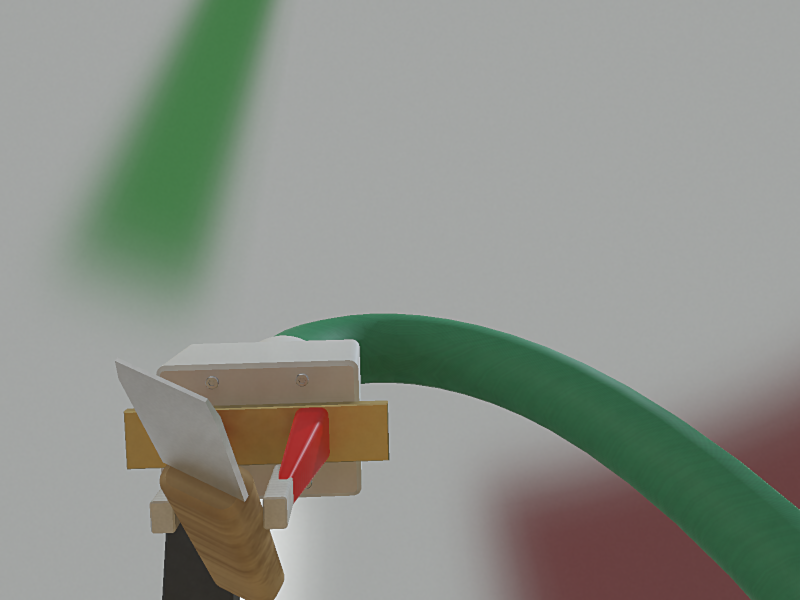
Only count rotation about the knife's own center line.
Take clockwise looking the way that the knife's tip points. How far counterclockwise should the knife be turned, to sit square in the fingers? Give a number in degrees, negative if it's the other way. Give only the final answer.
-28
